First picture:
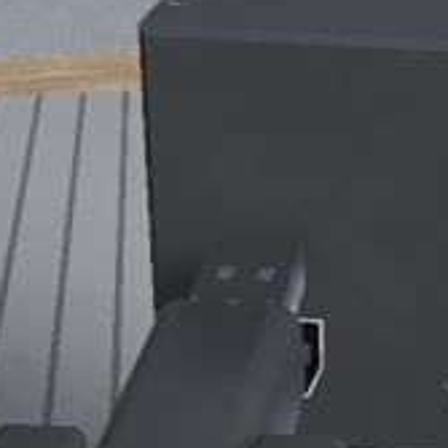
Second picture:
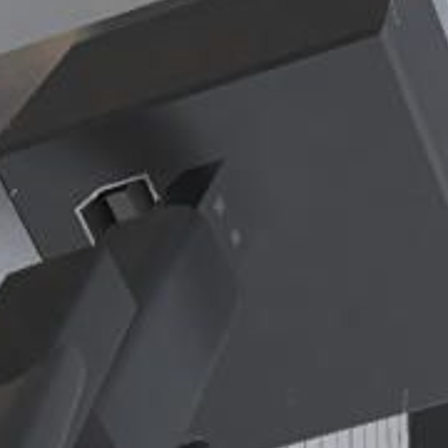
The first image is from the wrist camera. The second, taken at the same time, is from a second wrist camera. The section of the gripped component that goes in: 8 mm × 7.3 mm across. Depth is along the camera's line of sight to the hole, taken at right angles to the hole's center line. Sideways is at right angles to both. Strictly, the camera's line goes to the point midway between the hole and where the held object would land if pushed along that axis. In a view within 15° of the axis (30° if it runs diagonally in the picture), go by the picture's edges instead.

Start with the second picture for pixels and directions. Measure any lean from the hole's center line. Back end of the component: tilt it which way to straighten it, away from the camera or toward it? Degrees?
Toward the camera, 3°
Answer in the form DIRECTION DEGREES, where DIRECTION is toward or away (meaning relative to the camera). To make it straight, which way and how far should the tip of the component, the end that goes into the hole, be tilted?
away 3
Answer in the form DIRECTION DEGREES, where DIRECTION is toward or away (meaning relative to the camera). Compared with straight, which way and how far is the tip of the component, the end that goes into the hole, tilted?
toward 3
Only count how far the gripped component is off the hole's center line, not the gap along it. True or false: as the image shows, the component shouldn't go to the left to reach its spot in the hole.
False
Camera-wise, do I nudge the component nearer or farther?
farther
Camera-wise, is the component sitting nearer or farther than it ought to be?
nearer
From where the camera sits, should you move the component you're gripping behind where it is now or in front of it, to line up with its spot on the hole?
Behind
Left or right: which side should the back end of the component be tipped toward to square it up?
Right
